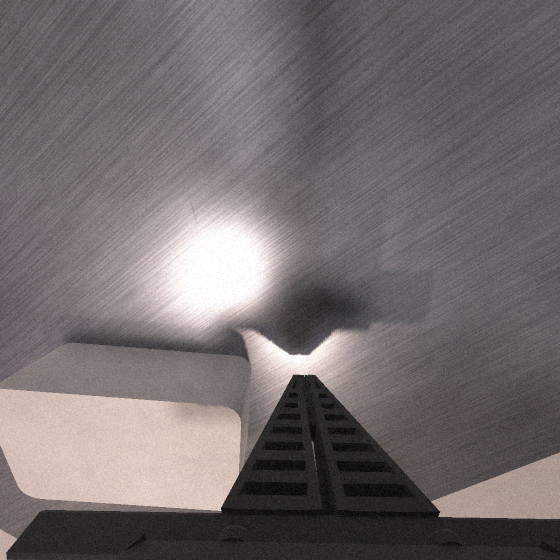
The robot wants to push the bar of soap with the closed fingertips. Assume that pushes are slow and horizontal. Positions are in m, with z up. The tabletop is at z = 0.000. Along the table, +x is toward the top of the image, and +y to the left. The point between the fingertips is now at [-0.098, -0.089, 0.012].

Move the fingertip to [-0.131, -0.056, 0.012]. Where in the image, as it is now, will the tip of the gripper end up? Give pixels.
[229, 439]

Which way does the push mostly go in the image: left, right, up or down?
left

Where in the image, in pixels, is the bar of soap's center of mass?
[143, 423]

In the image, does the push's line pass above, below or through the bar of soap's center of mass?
Below it

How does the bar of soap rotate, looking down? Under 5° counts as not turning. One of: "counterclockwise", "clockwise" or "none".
clockwise

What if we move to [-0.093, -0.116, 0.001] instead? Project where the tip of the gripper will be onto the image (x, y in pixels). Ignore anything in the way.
[361, 355]

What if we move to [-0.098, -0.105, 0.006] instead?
[338, 370]

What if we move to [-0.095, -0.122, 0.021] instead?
[397, 394]
